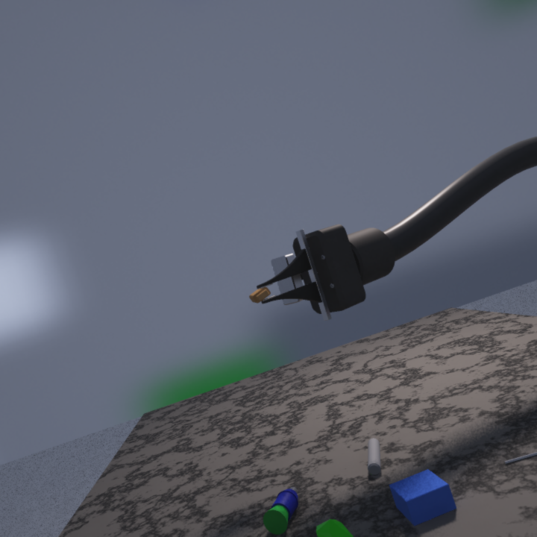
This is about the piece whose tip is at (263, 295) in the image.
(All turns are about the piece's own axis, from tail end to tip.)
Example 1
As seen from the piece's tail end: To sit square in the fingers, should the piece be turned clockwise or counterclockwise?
Counterclockwise
